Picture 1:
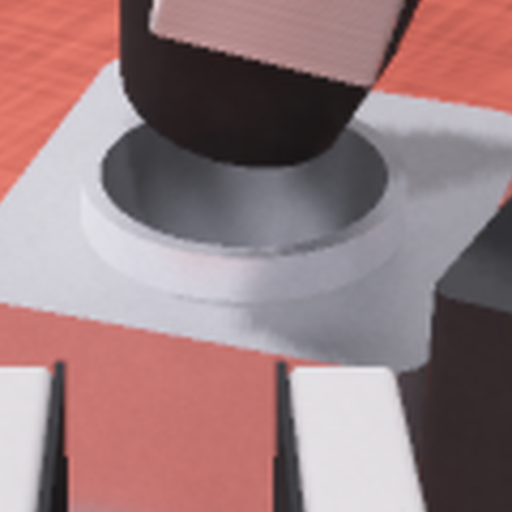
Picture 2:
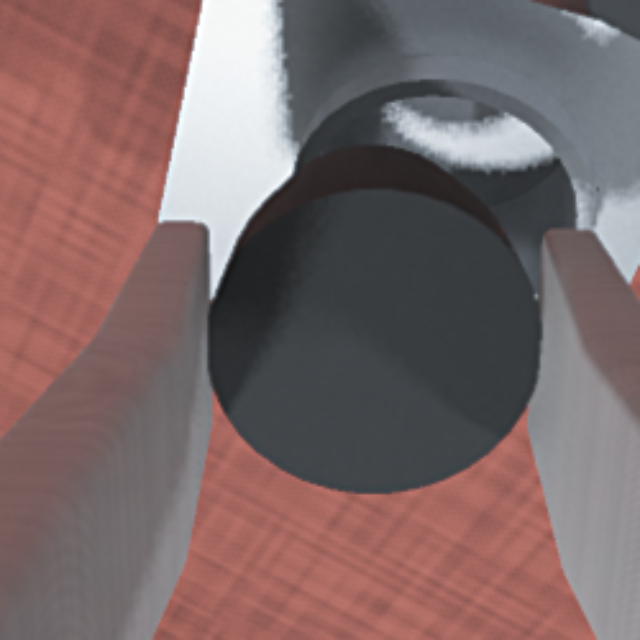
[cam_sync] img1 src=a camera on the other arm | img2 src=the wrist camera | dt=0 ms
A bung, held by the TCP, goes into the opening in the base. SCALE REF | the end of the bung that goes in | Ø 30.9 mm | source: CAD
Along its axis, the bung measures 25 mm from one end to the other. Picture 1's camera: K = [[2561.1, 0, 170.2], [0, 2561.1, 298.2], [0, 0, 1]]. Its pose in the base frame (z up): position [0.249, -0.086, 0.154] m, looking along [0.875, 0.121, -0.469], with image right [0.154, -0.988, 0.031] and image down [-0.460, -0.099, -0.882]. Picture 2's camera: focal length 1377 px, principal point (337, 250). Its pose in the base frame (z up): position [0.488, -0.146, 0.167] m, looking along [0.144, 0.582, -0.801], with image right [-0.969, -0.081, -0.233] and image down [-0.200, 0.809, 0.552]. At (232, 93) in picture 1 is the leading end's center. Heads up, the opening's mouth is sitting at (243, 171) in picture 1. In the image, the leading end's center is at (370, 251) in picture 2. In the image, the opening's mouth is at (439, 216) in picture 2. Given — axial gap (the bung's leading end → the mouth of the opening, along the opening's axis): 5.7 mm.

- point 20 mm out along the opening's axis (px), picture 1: (247, 6)
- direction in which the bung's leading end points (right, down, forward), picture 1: [-0.23, 0.72, 0.65]
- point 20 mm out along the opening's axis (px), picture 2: (422, 323)
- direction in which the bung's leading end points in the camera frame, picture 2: [0.01, -0.38, 0.93]
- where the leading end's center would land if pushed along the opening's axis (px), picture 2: (376, 222)
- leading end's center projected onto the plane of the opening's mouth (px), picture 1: (231, 138)
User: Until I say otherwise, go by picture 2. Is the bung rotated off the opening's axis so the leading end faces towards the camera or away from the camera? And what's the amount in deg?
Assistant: away, 15 deg
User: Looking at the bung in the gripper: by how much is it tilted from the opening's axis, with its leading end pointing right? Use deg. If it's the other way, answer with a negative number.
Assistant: -6
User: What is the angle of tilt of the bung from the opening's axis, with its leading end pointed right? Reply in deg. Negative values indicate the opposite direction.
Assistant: -6
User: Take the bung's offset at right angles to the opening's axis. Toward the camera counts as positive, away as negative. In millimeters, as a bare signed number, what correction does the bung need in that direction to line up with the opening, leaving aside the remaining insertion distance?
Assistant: 2.6
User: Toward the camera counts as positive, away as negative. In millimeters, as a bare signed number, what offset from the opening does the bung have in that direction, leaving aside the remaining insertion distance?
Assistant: -2.6
